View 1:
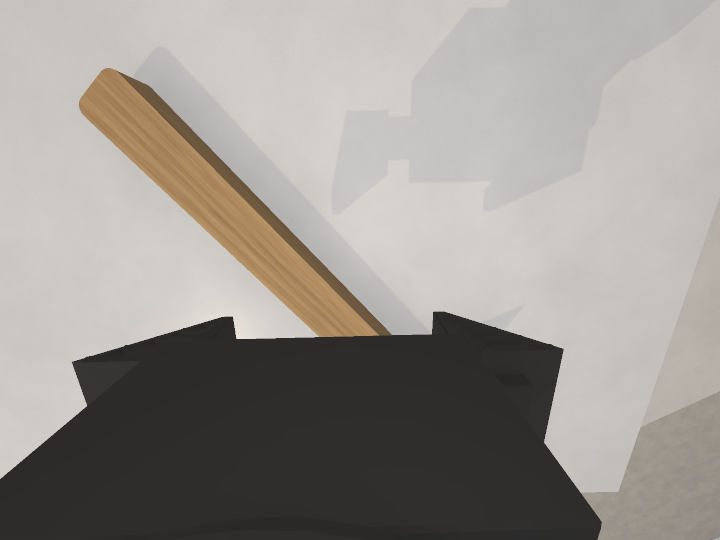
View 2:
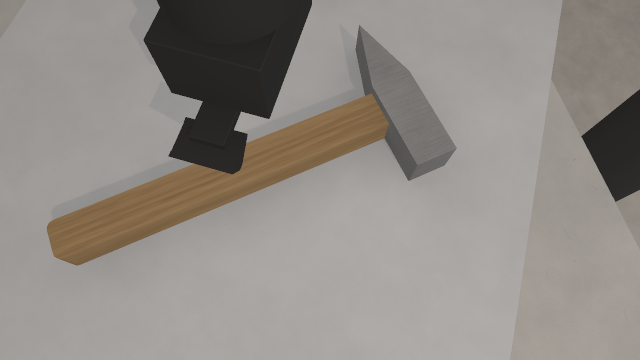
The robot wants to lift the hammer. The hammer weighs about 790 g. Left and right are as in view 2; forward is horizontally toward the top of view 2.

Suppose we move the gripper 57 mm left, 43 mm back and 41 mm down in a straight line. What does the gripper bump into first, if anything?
Nothing
